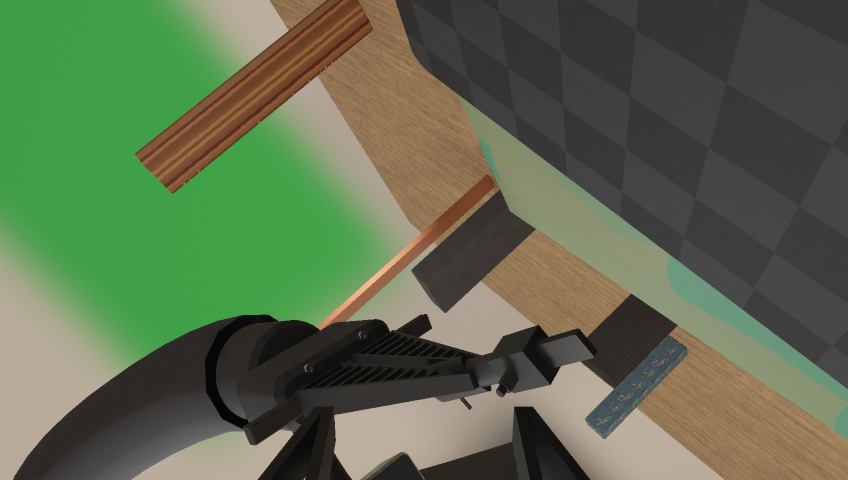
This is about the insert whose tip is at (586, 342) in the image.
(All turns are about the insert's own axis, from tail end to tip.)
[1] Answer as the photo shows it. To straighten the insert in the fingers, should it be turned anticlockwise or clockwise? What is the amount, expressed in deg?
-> 16° clockwise
